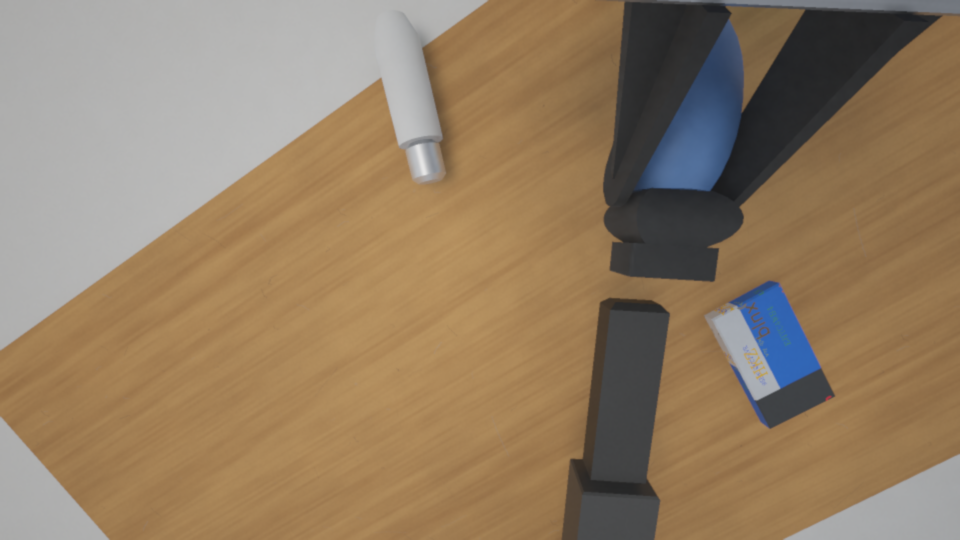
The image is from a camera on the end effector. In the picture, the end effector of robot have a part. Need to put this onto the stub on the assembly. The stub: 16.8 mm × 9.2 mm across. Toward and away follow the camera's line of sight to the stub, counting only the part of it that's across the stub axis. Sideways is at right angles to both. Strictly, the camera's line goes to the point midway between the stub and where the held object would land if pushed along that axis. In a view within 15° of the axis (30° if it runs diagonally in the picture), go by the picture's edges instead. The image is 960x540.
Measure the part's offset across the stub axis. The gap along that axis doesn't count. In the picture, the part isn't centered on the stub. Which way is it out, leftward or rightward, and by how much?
Rightward, 5.3 mm

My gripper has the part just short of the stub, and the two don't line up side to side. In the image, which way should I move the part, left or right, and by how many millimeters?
Left, 5.3 mm

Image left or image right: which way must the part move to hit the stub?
Image left

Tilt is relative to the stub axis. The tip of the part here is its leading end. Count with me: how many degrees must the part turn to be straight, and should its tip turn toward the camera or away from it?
2 degrees, away from the camera.
